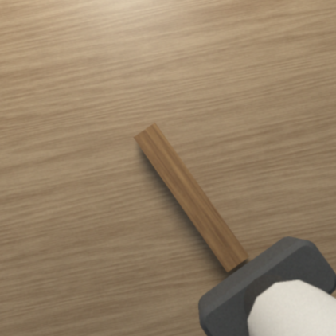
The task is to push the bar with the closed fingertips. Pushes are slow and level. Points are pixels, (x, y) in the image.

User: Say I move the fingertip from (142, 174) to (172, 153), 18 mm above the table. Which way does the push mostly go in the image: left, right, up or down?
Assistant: right

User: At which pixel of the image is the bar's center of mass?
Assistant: (190, 196)

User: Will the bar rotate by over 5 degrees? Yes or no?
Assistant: Yes
